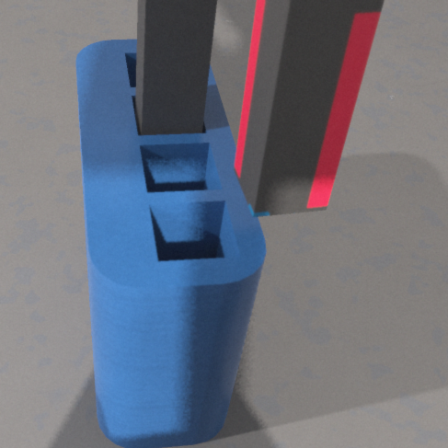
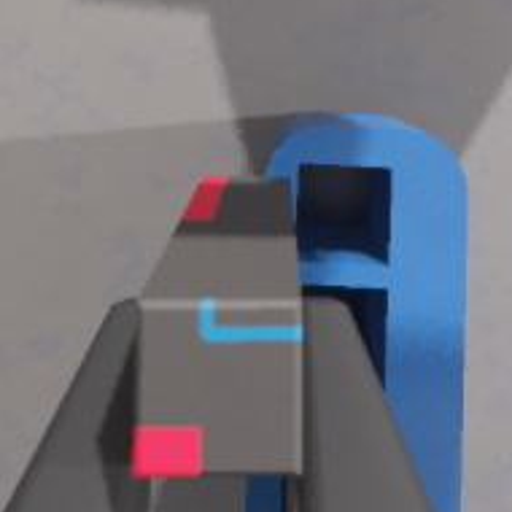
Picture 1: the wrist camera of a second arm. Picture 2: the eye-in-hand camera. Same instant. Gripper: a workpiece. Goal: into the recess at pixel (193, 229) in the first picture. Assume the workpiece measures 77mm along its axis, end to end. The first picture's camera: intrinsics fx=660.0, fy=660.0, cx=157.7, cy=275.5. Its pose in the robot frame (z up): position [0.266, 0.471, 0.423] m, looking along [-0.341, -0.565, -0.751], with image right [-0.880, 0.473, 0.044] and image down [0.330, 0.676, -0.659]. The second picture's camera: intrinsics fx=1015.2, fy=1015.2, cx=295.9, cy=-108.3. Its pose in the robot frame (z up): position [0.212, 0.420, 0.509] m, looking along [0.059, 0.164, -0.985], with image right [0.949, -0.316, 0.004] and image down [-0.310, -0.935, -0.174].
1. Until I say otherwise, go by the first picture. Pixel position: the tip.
(278, 191)

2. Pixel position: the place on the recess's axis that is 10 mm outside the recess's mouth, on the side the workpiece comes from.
(197, 191)

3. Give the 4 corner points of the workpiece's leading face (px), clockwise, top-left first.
(236, 173), (300, 167), (322, 210), (254, 217)

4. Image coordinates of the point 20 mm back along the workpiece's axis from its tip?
(296, 99)

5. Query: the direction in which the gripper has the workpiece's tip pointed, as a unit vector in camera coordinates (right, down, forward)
[-0.02, 0.68, 0.73]

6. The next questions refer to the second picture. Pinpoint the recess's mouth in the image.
(343, 214)

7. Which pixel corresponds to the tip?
(246, 221)

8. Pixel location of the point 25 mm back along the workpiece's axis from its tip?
(240, 255)

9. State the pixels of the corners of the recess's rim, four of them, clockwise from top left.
(298, 162), (392, 168), (389, 266), (293, 261)

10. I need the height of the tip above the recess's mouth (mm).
8.3

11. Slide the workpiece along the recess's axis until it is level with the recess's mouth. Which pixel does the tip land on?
(248, 214)

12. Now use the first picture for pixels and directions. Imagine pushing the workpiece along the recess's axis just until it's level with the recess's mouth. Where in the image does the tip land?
(270, 222)

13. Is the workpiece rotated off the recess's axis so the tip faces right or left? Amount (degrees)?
2° right

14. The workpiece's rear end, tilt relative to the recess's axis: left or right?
Left

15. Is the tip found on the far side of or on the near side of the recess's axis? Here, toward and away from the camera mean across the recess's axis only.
Far side

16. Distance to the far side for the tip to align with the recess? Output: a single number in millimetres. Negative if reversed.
-5.8

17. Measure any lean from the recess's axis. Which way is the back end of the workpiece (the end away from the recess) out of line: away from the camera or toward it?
Away from the camera

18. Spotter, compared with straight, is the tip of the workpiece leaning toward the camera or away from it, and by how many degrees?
Toward the camera, 2°

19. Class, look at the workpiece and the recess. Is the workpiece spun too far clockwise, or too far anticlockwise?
anticlockwise

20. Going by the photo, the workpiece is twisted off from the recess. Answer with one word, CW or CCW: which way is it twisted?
CCW

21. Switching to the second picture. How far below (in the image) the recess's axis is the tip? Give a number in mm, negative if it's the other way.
0.0

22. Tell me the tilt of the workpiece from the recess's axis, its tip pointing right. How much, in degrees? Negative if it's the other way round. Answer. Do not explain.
-1
